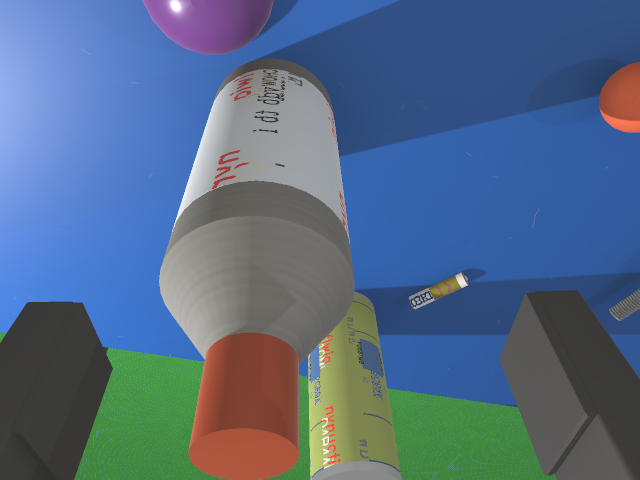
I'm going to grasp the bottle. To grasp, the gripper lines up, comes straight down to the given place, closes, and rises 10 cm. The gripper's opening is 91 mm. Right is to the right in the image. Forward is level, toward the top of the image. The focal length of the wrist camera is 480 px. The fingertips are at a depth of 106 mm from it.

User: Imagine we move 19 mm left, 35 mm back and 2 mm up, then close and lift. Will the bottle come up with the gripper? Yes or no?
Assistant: Yes

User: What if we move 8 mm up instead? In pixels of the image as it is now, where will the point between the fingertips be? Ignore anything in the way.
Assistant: [308, 362]

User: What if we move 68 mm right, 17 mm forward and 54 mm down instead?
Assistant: [539, 139]

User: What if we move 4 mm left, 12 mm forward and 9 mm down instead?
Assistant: [289, 266]

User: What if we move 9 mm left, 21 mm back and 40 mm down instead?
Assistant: [278, 274]
